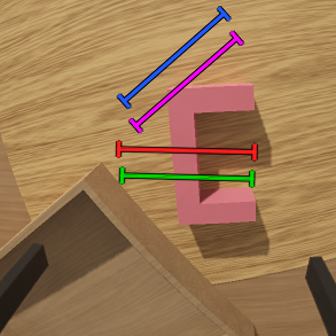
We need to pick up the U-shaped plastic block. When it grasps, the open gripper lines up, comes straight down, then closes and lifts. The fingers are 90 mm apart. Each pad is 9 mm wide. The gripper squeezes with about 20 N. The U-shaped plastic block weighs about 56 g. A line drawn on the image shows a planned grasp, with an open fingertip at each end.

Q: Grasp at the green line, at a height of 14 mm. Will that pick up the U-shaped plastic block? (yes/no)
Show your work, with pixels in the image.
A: Open fingertips: (122, 175) and (251, 178)
Way in: clear.
The fingers overlap it by 11 mm from their tips.
Width at the pads: 15 mm
Once gripped, the pads press on it head-on.
Weight: about 56 g
Center of mass: (203, 154), 19 mm horizontally from the middle of where it's gripped
The pads can hold that.
Answer: yes
